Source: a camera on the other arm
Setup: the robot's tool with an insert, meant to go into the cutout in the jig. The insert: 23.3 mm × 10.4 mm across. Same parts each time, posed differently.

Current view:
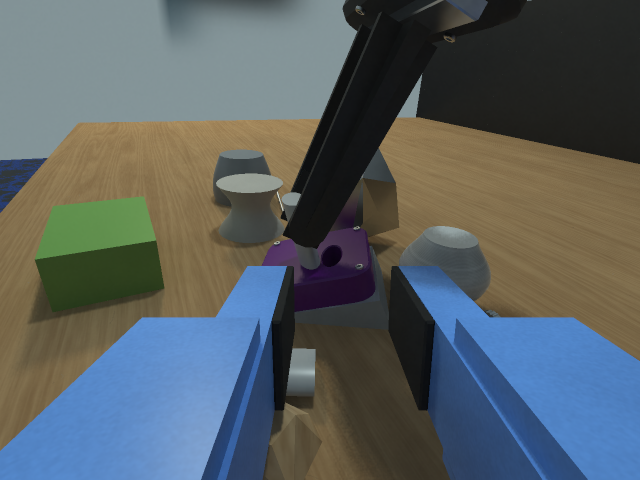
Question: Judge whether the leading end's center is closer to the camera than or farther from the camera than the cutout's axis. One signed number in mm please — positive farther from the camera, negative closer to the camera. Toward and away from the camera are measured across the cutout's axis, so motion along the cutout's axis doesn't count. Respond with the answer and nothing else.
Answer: -2.7
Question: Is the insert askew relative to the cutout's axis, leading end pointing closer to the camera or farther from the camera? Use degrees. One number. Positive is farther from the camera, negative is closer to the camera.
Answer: 0.1
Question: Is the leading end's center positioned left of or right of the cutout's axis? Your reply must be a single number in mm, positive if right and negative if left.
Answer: -12.1
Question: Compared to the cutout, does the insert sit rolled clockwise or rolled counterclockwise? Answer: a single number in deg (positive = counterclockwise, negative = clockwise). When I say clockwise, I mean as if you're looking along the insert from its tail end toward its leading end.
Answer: 20.0
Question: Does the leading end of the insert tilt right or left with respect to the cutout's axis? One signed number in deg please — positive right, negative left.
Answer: -0.4
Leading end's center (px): (309, 259)
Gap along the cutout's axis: 2.2 mm

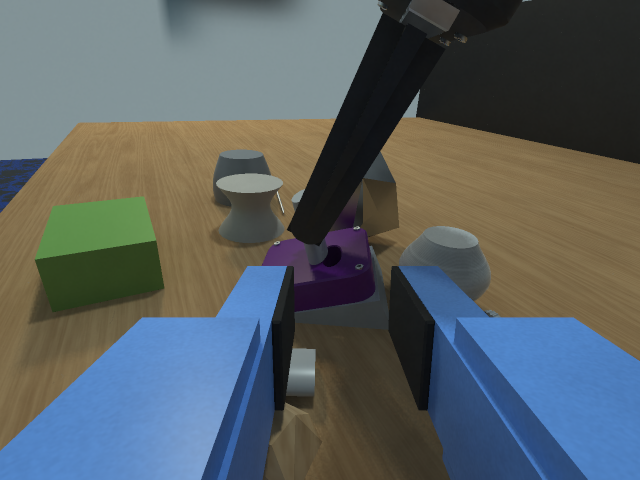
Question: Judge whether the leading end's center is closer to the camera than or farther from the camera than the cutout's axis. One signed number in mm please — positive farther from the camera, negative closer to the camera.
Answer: 3.0
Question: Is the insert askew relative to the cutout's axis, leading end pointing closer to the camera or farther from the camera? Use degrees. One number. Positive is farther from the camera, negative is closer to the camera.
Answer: -2.4
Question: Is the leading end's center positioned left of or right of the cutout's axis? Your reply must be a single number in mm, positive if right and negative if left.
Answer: -6.9
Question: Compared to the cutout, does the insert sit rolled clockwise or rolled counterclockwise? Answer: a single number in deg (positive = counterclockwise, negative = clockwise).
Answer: -4.5
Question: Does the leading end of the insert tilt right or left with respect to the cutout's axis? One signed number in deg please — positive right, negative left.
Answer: 0.0
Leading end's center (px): (318, 254)
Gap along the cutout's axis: 0.6 mm

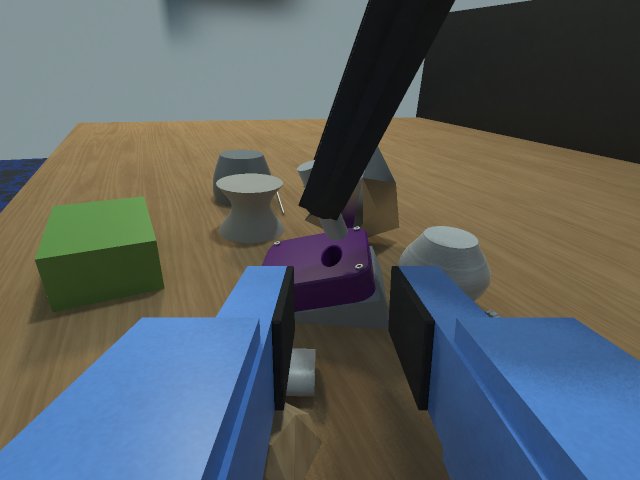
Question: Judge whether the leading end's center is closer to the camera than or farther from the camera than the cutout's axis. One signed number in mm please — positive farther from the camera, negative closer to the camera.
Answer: -14.0
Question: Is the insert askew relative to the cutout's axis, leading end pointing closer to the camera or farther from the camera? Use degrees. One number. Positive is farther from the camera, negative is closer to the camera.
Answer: -3.5
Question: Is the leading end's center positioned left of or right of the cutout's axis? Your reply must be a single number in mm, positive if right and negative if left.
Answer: 5.1
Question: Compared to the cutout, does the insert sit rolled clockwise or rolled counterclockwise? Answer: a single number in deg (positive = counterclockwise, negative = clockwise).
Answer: 16.7
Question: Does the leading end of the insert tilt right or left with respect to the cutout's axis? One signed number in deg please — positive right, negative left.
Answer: 9.3
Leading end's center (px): (336, 231)
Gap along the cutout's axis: 18.5 mm

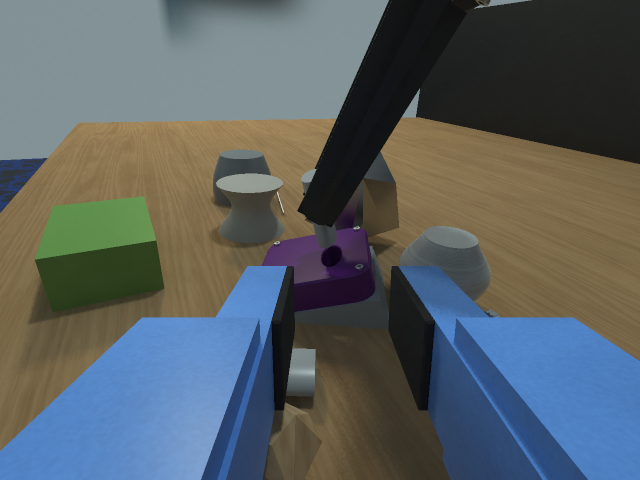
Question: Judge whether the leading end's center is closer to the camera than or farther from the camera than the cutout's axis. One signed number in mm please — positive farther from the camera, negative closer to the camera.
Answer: 0.0
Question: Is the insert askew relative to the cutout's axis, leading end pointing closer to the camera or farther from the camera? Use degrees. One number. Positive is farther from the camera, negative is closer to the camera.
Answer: 0.0
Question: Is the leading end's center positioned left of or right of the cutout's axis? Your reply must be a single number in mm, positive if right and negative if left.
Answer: 0.0
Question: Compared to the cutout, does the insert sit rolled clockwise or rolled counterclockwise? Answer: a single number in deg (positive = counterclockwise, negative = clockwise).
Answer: 0.0
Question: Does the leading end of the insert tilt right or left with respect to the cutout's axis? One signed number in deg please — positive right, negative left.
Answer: 0.0
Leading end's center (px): (327, 238)
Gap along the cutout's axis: 10.3 mm

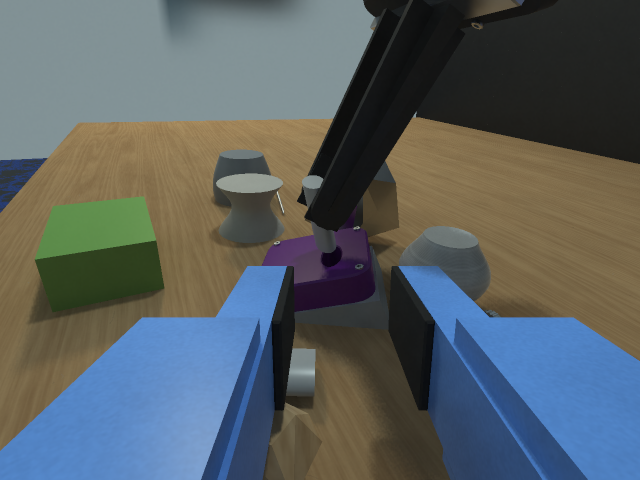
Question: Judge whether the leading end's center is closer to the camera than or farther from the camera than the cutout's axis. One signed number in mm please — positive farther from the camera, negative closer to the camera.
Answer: 1.1
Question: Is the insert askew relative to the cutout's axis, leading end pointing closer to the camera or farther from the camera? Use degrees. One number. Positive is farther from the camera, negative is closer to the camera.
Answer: 2.1
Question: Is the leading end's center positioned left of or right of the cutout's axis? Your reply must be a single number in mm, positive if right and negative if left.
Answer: -1.5
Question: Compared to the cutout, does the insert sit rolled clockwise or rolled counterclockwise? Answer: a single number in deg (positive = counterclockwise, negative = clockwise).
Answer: 15.1
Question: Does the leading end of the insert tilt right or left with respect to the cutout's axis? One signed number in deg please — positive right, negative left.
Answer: -2.2
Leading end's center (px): (325, 243)
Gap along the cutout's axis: 7.2 mm

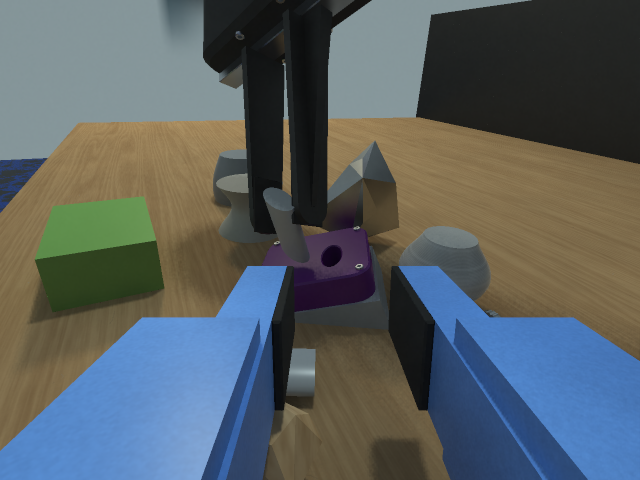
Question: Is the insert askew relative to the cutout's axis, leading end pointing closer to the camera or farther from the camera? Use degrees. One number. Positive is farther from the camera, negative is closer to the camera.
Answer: 19.3
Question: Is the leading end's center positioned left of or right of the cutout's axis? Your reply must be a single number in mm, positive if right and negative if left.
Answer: -18.0
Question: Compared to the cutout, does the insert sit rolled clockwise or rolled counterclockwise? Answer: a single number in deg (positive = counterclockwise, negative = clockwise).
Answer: 36.2
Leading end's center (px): (295, 250)
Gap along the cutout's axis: 8.3 mm

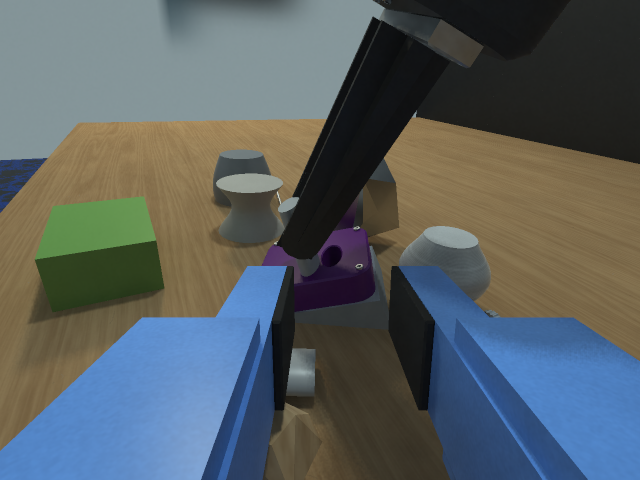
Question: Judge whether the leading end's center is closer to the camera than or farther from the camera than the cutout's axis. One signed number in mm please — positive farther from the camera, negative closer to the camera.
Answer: -6.5
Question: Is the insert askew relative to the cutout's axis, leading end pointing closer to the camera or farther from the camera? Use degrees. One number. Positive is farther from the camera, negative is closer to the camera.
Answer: -3.1
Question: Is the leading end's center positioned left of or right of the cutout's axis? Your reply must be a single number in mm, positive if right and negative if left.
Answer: -12.3
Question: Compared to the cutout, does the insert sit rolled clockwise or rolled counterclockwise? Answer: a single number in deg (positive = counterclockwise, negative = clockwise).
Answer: 0.0
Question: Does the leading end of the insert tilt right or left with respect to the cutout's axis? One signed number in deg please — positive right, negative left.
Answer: 3.3
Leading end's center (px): (310, 265)
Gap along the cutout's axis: 0.7 mm

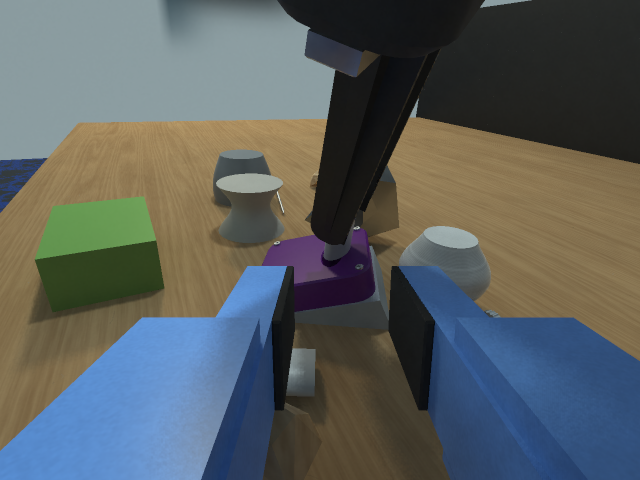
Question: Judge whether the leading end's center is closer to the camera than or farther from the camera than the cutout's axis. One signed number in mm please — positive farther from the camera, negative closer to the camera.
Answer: -0.8
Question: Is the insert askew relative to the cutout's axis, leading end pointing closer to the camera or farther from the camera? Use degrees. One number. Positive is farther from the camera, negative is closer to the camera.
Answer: 6.0
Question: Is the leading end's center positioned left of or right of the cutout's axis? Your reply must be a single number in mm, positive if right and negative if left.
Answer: 3.6
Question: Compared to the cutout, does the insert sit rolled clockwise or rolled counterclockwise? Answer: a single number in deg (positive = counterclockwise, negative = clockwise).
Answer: -26.9
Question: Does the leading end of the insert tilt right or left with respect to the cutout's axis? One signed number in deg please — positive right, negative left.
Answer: -18.8
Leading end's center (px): (337, 250)
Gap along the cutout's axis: 2.2 mm
